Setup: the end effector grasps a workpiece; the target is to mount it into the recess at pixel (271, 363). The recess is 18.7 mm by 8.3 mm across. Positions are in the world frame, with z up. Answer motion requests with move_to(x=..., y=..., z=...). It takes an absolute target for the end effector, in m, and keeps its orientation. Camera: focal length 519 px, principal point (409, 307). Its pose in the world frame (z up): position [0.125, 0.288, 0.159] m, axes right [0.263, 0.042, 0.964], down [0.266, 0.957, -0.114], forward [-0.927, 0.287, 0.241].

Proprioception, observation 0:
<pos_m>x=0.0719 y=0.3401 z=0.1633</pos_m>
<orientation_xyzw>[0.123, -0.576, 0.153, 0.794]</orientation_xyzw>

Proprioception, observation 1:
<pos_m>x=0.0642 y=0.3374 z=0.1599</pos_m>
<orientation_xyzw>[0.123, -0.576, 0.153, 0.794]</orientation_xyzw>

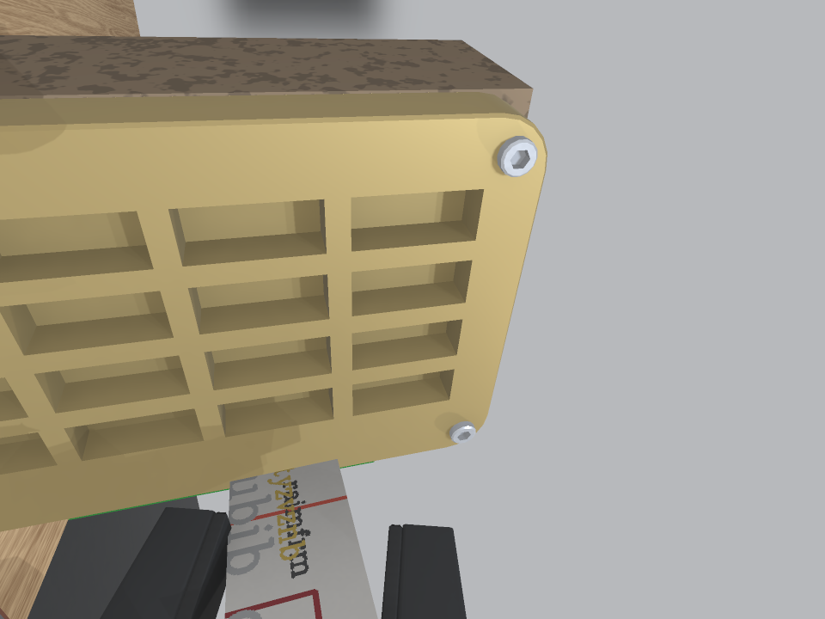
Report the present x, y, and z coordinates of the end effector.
x=0.0642 y=0.3374 z=0.1599
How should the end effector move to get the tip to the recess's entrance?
move_to(x=0.0586, y=0.3194, z=0.1597)
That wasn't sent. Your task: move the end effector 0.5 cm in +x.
move_to(x=0.0692, y=0.3374, z=0.1599)
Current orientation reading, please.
[0.123, -0.576, 0.153, 0.794]
